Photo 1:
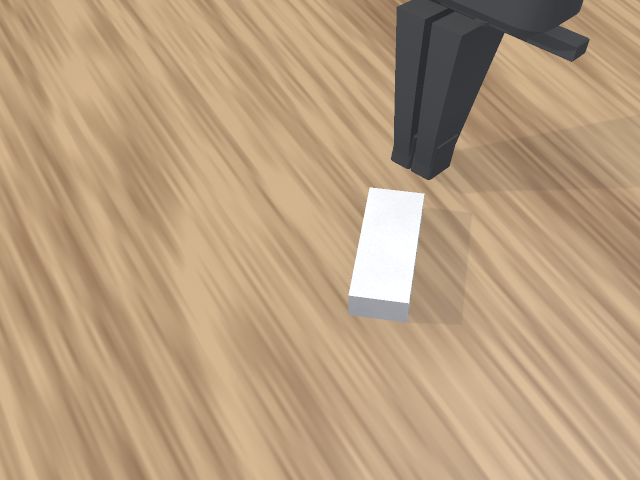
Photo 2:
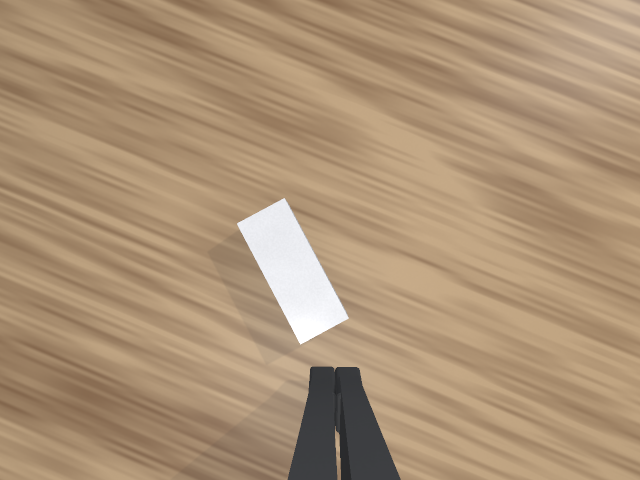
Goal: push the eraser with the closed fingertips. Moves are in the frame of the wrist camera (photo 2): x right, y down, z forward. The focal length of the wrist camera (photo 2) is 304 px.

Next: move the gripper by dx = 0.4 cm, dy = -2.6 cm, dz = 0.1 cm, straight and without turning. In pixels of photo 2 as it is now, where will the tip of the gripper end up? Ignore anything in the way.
[343, 316]

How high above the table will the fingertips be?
0.6 cm

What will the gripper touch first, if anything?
The eraser
